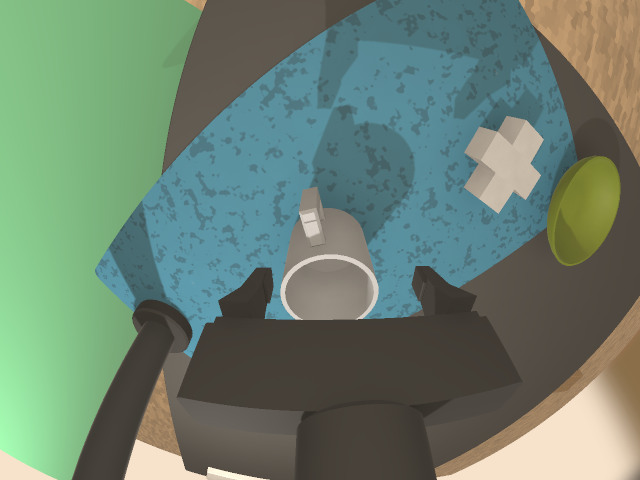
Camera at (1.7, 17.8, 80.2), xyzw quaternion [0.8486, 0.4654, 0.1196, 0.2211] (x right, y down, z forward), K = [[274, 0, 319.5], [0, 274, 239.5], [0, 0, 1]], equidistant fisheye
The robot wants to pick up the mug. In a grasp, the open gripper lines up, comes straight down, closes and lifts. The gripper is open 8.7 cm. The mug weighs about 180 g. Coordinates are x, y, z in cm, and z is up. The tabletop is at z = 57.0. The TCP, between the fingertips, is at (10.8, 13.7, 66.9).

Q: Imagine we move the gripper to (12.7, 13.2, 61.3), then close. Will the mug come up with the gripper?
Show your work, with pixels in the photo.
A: Open fingertips: (292, 253) and (397, 252)
Their height above the table: 4.3 cm
Way in: a finger hits the mug at (286, 285).
Answer: No.
